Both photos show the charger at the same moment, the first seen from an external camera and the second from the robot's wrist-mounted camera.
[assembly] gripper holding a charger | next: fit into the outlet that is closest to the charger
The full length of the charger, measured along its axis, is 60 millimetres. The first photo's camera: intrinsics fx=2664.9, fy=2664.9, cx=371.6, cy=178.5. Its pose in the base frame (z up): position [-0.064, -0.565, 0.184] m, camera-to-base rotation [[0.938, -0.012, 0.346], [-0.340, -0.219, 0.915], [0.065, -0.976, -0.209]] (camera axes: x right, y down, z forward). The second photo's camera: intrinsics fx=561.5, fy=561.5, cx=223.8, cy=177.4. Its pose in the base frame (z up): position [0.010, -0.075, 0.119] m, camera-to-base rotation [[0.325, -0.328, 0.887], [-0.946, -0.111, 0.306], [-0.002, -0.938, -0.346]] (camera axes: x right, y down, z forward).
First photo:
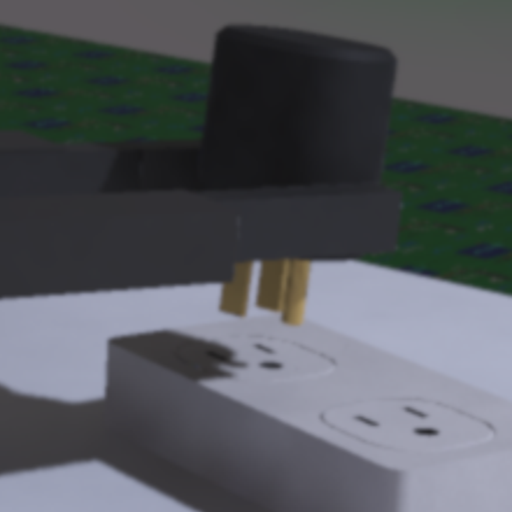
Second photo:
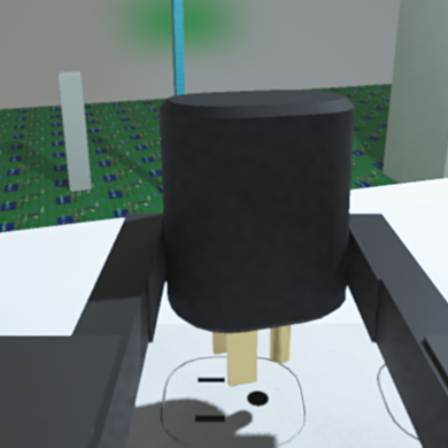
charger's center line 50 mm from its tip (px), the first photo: (301, 85)
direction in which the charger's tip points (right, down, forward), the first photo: [-0.14, 0.98, 0.13]
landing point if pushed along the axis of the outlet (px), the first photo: (266, 364)
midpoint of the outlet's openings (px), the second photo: (232, 398)
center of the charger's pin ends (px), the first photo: (269, 317)
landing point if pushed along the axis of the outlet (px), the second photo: (254, 400)
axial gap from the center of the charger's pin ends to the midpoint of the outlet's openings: 0.0104 m

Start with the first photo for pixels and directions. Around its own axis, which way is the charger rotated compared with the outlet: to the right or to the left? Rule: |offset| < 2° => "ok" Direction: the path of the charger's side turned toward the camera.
right

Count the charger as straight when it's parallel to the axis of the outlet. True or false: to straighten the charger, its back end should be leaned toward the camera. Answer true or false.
true

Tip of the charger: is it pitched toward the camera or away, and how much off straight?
Toward, 4°

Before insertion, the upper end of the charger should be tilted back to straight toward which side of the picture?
Left

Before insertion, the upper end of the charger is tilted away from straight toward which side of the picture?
Right
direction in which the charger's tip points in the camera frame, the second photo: [0.01, 0.97, 0.25]
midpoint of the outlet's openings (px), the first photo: (254, 358)
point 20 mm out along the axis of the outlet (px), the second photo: (232, 325)

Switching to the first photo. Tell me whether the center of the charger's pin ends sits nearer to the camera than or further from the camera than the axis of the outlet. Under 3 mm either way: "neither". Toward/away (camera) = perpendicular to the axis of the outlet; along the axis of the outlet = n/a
nearer
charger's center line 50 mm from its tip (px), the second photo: (255, 146)

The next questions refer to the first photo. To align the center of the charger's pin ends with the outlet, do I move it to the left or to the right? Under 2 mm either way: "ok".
left

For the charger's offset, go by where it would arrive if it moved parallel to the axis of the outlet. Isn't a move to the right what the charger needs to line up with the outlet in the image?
No
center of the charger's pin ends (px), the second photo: (255, 363)
